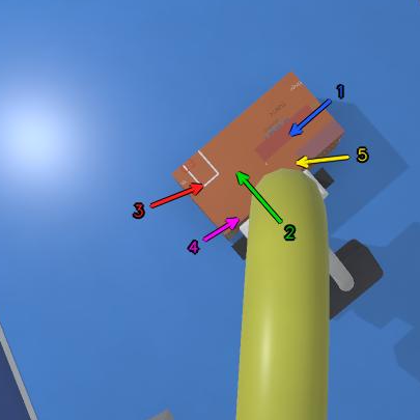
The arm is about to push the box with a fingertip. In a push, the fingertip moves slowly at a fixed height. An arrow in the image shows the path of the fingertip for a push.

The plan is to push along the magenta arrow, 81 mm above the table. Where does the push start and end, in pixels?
From [205, 239] to [236, 219]

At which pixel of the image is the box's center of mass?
[258, 160]

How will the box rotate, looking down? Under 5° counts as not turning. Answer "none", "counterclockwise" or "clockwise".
counterclockwise
